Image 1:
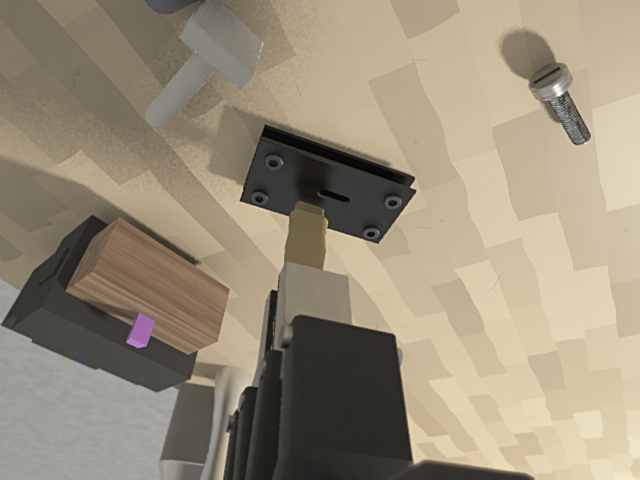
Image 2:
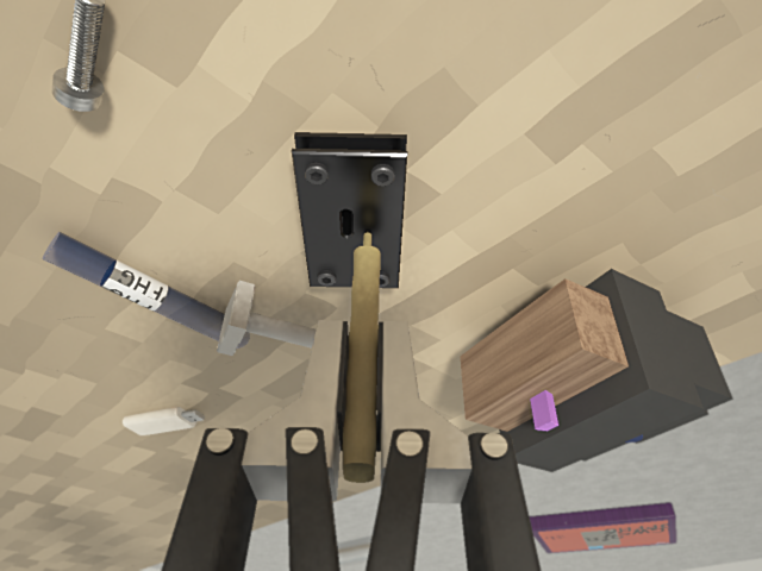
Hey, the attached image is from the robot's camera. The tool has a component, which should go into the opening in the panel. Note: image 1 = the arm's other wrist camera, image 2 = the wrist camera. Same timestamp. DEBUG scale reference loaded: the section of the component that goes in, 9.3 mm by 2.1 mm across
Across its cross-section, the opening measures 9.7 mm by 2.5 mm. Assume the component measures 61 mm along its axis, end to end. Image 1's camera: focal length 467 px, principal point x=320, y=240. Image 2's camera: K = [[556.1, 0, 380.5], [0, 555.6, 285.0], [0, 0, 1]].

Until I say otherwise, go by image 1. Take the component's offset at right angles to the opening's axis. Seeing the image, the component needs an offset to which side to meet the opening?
The right
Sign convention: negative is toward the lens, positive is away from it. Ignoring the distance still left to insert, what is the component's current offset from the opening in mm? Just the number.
3
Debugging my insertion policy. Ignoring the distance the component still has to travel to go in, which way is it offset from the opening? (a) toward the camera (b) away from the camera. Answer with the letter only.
b
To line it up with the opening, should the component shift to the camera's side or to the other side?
the camera's side
